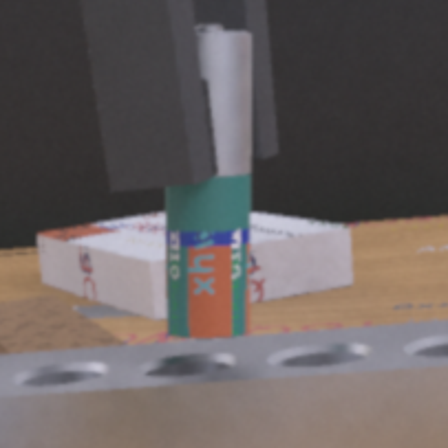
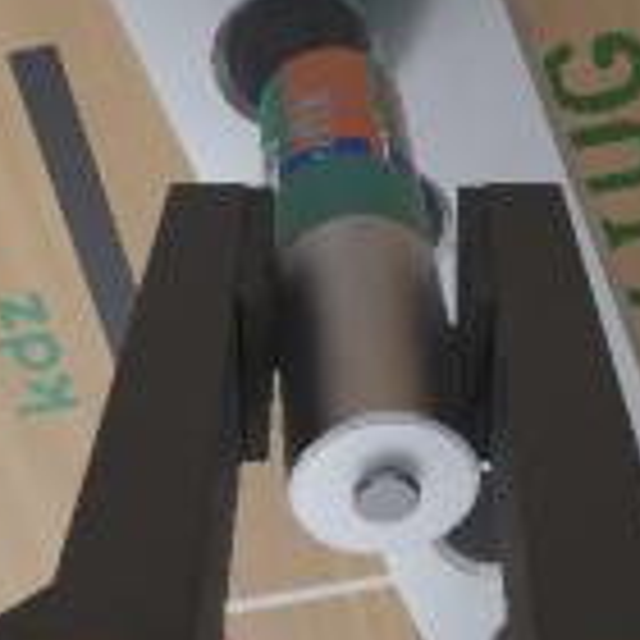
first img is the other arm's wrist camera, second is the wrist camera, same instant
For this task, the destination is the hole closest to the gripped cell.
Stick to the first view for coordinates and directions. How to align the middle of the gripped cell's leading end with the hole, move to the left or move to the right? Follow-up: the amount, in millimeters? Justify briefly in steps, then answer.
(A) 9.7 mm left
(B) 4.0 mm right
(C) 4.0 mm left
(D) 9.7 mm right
Tip at [208, 333], hole at [187, 364]
Gap along the axis ≈ 4.7 mm
Pushed straight in, it lands at [210, 360]
Its miss has a component of 23.4 px to the right
Scale that way ≈ 5.85 px/mm
Offset = 23.4 / 5.85 = 4.0 mm
Answer: C

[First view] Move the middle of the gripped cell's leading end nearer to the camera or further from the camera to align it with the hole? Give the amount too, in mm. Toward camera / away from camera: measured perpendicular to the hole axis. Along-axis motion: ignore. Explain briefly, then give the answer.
The first view: tip at [208, 333], hole at [187, 364]
The second view: tip at [330, 107], hole at [298, 59]
Let g be the gap along the axis, d the offset away from the first view's camera, and s the offset to the right in the first view
s ≈ 4.0 mm
In the first view it looks 5.0 mm out along the axis: 0.98 g + 0.21 d = 5.0
In the second view it looks 3.3 mm across the axis (right is positive): 0.87 d + 0.5 s = 3.3
Solving: g = 4.8 mm, d = 1.5 mm
Answer: Nearer, 1.5 mm

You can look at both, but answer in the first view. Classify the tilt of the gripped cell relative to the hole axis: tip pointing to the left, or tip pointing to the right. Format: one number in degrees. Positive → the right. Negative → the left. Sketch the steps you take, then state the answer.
Tip at [208, 333]
50 mm back along its center line: [207, 33]
If it were straight, that would be at [181, 36]
The difference has a component of 26.2 px to the right
At about 6.19 px/mm, that's 26.2 / 6.19 = 4.2 mm
Its rear end leans asin(4.2 / 50) = 5° that way, so its tip points to the left
Answer: -5

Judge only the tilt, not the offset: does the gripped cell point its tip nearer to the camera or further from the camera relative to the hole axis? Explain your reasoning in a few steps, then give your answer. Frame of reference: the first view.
If it were straight, the gripped cell would be seen about 79° from end-on
It's seen about 81° from end-on
Its rear end leans 81 - 79 = 2° further from the camera, so its tip points nearer to the camera
Answer: Nearer
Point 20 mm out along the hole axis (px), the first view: [176, 250]
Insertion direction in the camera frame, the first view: [0.13, 0.95, 0.27]
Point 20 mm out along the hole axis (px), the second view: [295, 165]
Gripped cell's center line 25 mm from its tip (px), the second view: [353, 267]
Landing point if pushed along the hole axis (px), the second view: [330, 83]

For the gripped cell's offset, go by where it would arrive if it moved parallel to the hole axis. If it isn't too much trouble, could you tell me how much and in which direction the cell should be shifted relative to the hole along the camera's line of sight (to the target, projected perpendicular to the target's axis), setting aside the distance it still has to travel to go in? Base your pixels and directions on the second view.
2.8 mm toward the camera

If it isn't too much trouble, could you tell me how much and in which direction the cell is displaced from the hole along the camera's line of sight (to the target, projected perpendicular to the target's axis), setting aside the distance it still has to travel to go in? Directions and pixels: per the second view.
2.8 mm away from the camera

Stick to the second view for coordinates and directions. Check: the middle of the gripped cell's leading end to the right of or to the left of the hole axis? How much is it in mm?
Right, 3.3 mm

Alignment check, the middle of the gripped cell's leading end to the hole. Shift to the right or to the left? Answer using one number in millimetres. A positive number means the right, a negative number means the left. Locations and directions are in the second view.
-3.3
